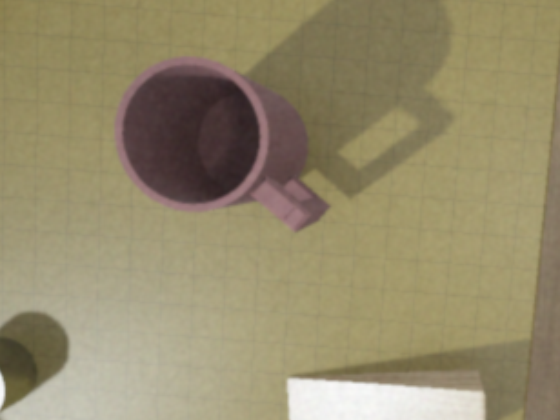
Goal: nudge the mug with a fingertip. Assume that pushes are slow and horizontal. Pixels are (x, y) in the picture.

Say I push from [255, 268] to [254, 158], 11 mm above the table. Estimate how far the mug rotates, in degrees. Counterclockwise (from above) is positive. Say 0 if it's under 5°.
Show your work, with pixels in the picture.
In the picture, it goes mostly up.
The center of mass is at [238, 149]. Projected to the push's height, it's at [255, 151].
The push's line passes through the center of mass.
Pushing up, through the center of mass, slides it with almost no turn.
Answer: 0
